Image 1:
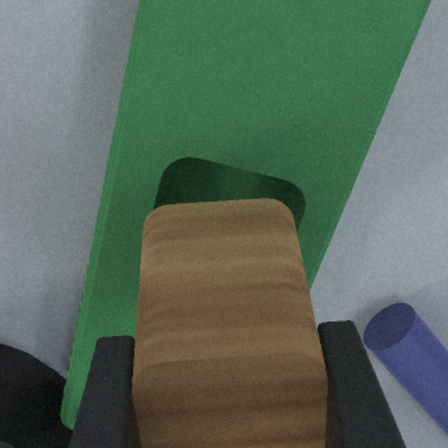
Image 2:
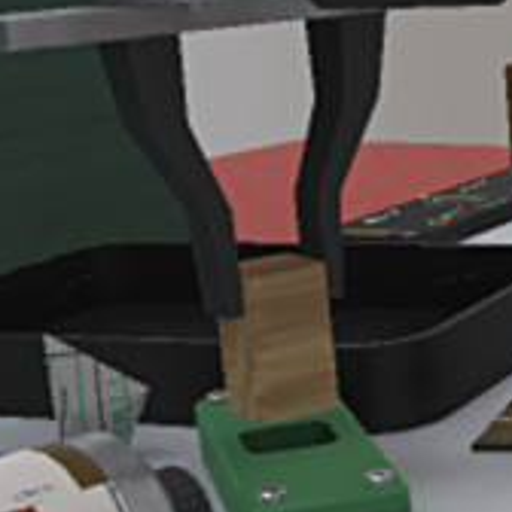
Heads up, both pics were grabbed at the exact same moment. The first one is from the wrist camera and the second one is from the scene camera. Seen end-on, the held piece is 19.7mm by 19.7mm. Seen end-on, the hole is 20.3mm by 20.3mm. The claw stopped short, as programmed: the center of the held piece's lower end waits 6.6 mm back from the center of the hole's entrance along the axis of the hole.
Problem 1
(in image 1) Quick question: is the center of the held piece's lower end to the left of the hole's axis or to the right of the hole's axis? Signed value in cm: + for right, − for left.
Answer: -0.04

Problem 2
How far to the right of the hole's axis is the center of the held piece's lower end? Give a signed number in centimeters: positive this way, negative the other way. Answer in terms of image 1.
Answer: -0.04

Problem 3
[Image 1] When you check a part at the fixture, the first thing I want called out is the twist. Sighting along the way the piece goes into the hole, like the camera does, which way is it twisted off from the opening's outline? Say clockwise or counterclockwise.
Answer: counterclockwise

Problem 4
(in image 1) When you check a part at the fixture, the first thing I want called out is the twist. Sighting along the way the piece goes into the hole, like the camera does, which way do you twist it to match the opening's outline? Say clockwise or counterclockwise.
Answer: clockwise
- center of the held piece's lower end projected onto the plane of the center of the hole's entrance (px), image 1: (219,241)
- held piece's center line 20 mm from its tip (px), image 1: (228,361)
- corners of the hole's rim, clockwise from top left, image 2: (235,432), (324,419), (342,442), (248,456)
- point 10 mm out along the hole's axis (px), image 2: (283,393)
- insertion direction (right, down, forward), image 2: [0.07, 0.95, 0.29]
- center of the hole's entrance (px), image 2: (287,437)
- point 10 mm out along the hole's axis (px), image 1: (225,273)
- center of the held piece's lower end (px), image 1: (221,267)
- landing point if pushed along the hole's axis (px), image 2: (286,435)
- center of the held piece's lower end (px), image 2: (283,406)
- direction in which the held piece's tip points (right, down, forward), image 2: [0.07, 0.95, 0.29]
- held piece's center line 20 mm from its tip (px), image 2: (273,317)

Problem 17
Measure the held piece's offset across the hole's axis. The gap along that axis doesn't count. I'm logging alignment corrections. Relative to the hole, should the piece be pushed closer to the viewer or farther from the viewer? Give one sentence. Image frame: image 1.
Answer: It should be pushed closer to the viewer.

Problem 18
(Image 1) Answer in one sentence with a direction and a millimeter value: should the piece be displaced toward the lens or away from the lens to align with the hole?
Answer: It should be displaced 1.2 mm toward the lens.
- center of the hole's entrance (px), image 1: (222,234)

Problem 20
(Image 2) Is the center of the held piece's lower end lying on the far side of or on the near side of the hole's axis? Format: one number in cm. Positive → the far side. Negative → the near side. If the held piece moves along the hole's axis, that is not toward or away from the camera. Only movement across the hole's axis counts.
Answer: 0.12

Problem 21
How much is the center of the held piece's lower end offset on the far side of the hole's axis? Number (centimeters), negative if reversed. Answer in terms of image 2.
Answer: 0.12

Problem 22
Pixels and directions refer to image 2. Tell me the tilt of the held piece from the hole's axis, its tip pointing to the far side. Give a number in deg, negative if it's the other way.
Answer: 0
